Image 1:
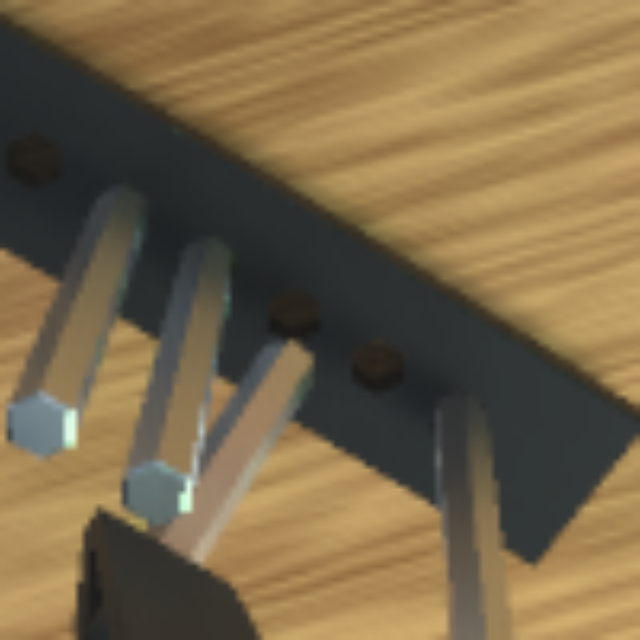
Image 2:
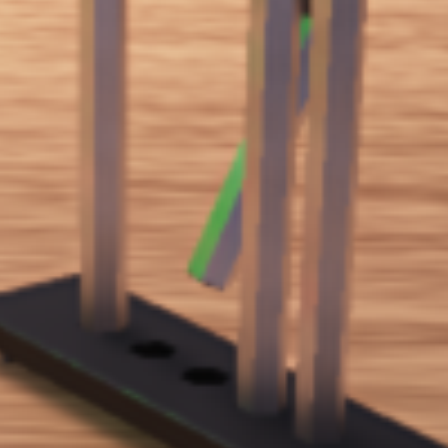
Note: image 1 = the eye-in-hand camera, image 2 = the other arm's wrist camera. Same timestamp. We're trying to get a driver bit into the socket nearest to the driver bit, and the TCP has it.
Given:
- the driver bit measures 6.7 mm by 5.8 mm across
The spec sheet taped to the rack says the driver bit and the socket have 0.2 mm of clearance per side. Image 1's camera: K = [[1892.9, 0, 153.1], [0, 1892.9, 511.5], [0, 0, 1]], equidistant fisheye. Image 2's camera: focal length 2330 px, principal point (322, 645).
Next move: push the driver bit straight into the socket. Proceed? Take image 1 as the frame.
Not yet. Swing the driver bit's back end 17.2 deg right and 15.4 deg closer to the camera, pivoting on its tip. Then guide it straight in.
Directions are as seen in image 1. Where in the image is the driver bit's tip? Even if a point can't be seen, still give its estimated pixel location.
(290, 361)
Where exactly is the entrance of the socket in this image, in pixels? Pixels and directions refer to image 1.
(293, 316)
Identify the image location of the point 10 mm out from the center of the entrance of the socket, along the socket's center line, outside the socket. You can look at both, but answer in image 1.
(290, 348)
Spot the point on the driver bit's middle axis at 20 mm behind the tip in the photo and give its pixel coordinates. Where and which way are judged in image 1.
(221, 470)
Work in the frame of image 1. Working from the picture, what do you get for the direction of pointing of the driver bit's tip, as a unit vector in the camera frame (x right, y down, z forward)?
[0.40, -0.61, 0.68]
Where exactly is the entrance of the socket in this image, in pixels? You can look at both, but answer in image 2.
(206, 376)
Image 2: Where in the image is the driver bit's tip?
(207, 281)
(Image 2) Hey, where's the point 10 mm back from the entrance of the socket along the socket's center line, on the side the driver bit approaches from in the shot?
(207, 307)
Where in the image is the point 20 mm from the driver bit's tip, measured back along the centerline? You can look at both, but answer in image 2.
(268, 143)
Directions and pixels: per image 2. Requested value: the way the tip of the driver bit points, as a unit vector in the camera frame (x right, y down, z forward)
[-0.41, 0.85, 0.33]
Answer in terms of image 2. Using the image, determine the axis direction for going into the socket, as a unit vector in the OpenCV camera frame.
[-0.05, 0.87, 0.48]
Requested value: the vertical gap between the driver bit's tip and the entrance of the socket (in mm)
14
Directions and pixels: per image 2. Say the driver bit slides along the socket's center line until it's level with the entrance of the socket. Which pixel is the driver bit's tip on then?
(205, 375)
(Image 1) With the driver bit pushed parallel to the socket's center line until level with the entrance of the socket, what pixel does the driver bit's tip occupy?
(294, 317)
